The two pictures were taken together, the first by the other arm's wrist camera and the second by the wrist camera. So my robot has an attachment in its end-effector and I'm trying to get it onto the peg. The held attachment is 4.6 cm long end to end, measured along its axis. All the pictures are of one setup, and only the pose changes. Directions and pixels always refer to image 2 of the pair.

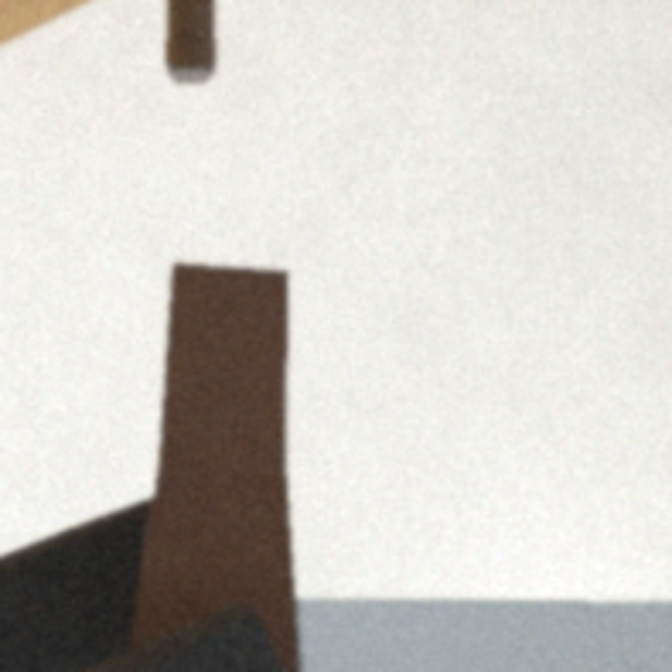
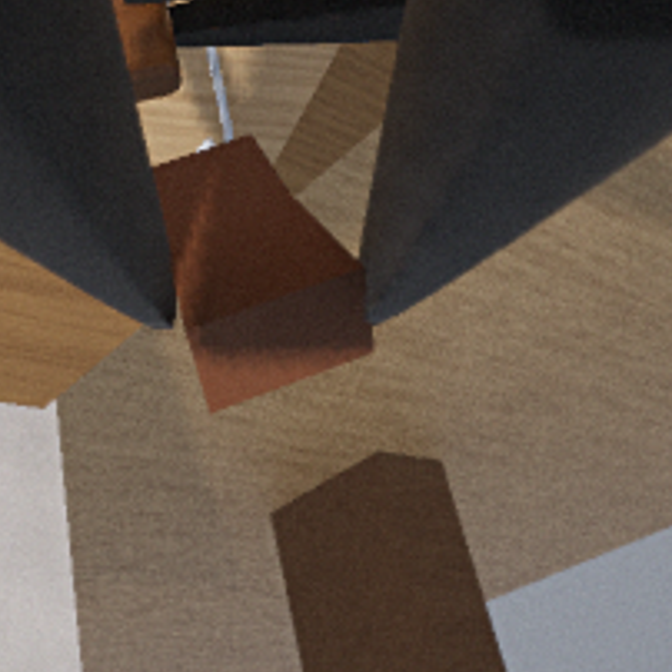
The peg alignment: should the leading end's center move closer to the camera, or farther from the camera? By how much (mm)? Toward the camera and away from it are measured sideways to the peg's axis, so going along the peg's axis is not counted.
3.8 mm closer
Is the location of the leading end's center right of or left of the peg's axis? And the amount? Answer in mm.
7.9 mm right
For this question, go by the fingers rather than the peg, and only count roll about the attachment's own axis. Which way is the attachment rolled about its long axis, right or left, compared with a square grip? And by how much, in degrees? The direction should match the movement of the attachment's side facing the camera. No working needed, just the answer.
8.5° left

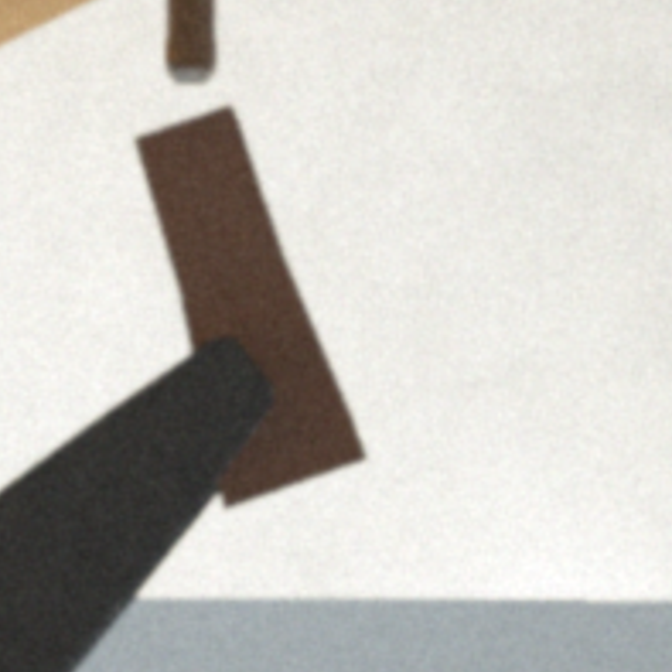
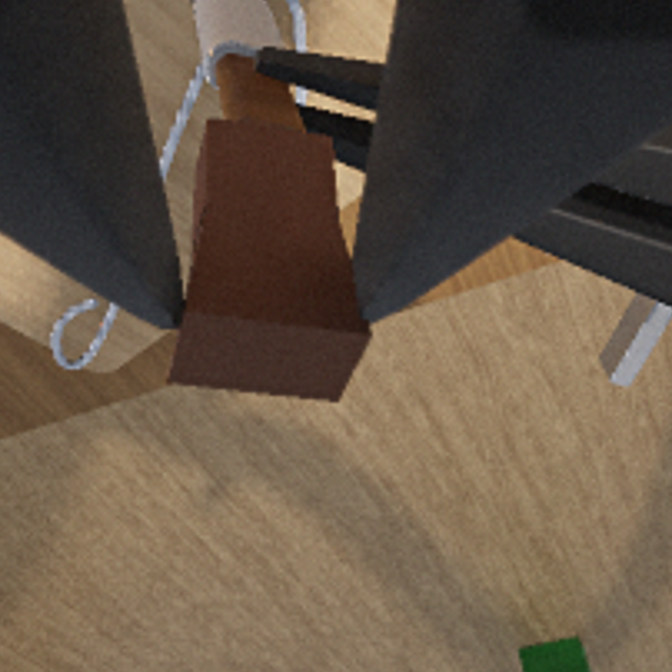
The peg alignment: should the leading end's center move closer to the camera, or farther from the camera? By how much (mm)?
1.4 mm farther
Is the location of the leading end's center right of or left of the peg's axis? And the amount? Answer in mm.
1.9 mm left
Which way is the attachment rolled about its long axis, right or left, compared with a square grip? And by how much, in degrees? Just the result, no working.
13.5° right

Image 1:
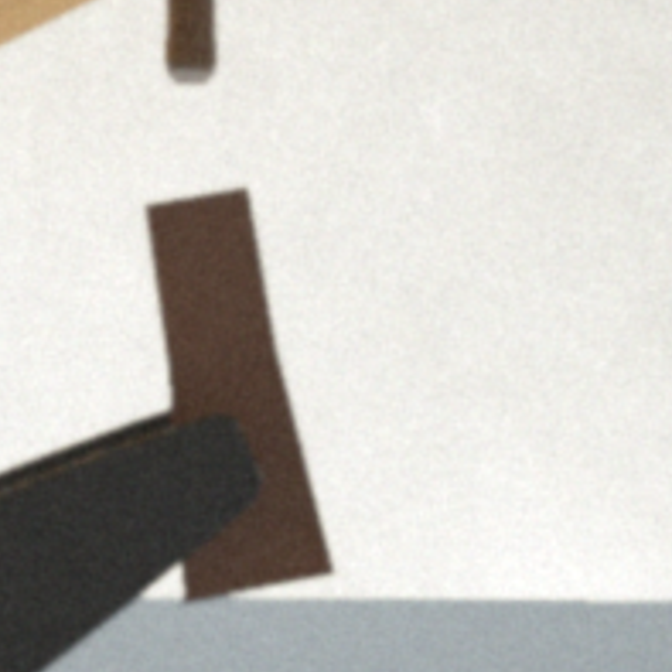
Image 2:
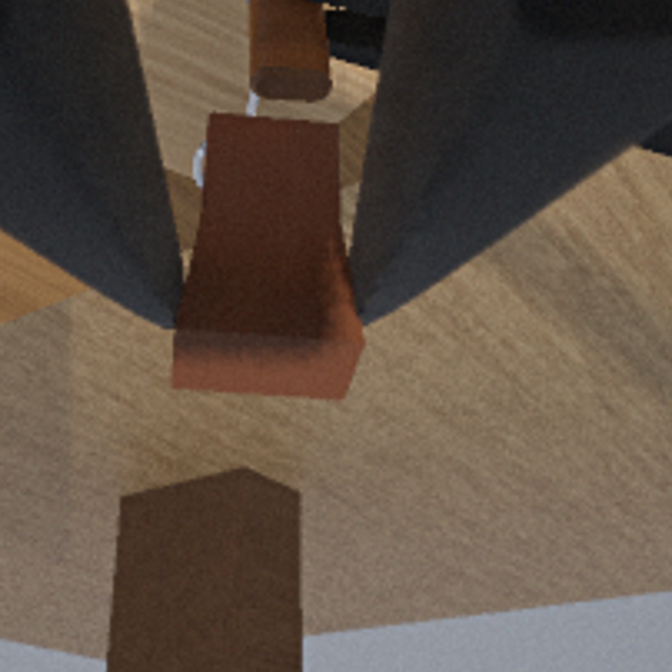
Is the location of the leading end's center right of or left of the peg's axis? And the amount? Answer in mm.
4.6 mm left
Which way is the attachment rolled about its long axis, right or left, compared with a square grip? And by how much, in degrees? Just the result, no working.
6.7° right

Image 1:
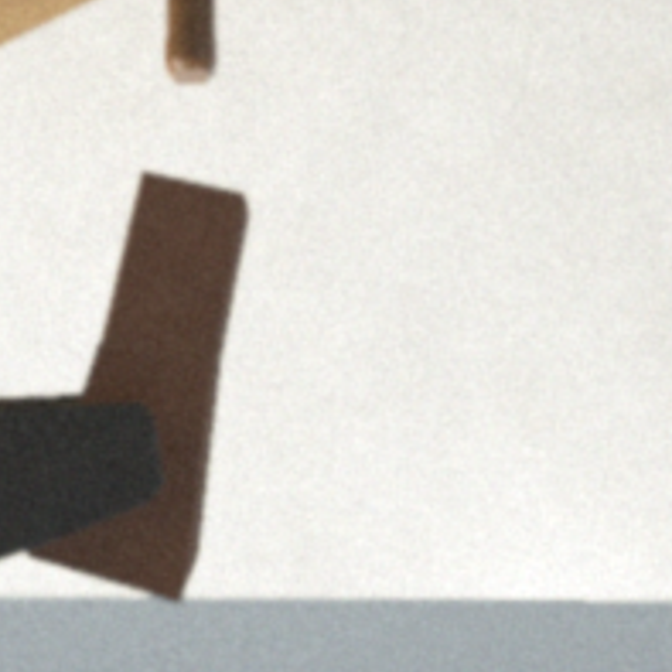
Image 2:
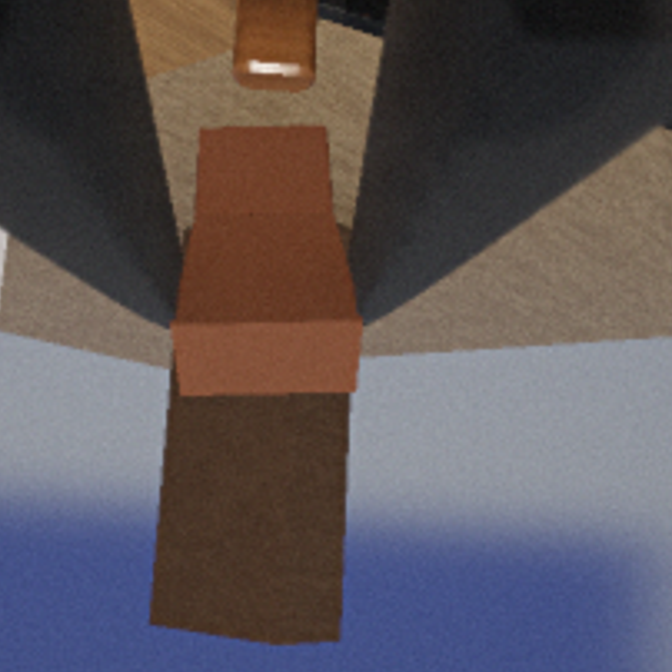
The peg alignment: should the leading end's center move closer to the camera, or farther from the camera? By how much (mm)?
1.2 mm closer
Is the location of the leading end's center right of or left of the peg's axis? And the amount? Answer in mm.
1.2 mm left
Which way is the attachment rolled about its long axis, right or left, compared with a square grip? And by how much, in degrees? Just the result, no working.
0.2° left

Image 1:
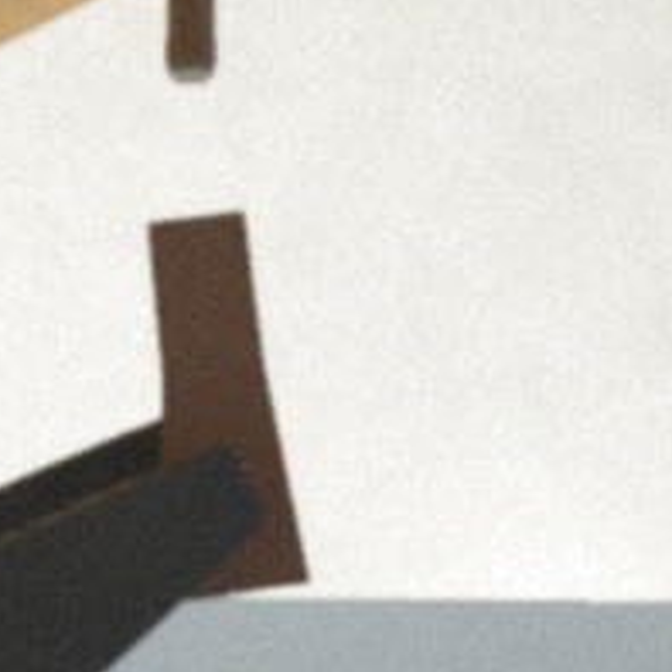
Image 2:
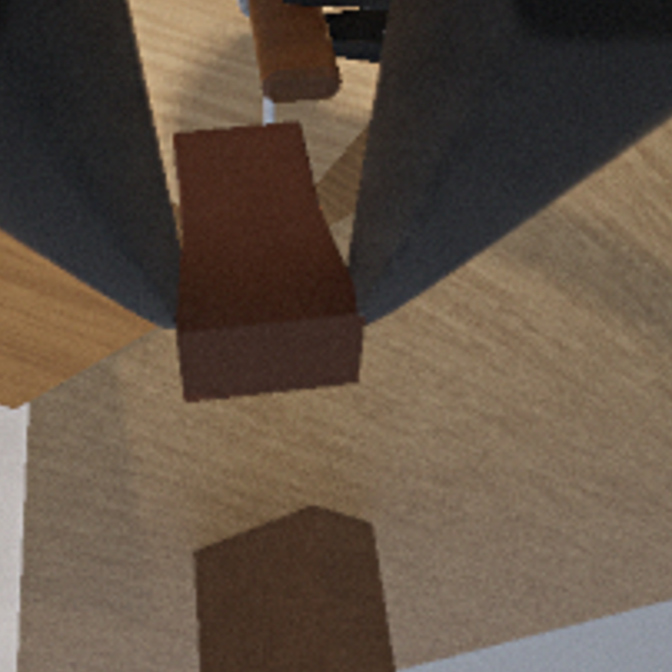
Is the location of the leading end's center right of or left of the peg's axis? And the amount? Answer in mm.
14.5 mm left
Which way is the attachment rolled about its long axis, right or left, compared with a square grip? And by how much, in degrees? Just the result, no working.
0.4° right
